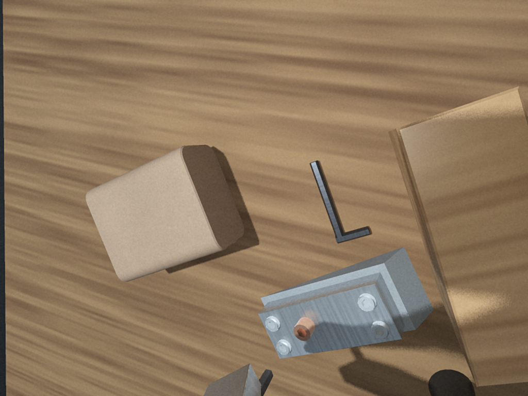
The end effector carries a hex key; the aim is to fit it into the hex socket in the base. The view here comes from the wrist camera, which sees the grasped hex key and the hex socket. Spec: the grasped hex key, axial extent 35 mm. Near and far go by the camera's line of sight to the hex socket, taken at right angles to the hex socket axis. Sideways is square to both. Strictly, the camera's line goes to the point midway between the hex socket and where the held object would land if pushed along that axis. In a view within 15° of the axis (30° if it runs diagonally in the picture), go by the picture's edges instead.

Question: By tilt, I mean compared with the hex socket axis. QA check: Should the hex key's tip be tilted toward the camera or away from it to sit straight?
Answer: The tip should be tilted 25° toward the camera.

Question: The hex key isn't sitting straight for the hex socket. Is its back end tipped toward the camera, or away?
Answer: Toward

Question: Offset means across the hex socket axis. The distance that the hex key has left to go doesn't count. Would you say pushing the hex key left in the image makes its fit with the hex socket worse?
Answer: Yes

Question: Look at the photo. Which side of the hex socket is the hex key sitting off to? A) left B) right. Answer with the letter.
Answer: A

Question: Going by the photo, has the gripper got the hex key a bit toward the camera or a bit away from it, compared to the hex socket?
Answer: A bit away from the camera, 2.5 mm.
